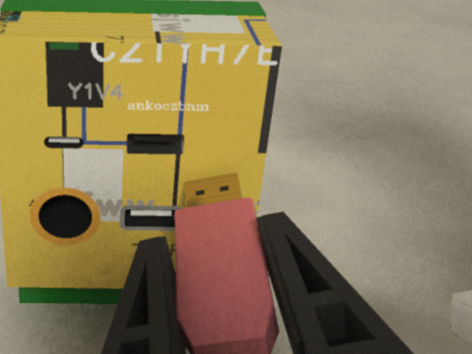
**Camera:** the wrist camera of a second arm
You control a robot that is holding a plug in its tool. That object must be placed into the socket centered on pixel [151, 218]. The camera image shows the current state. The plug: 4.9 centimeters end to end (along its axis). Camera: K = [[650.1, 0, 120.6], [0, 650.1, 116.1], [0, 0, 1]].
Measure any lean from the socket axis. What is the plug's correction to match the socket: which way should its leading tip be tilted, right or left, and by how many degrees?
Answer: Left, 4 degrees
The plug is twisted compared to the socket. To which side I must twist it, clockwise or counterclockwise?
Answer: Clockwise
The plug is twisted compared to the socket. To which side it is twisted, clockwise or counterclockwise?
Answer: Counterclockwise
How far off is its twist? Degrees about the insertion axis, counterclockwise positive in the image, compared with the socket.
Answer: +15
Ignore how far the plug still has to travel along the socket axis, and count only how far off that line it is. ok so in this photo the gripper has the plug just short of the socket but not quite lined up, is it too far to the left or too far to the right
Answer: too far to the right
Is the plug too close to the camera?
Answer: Yes.
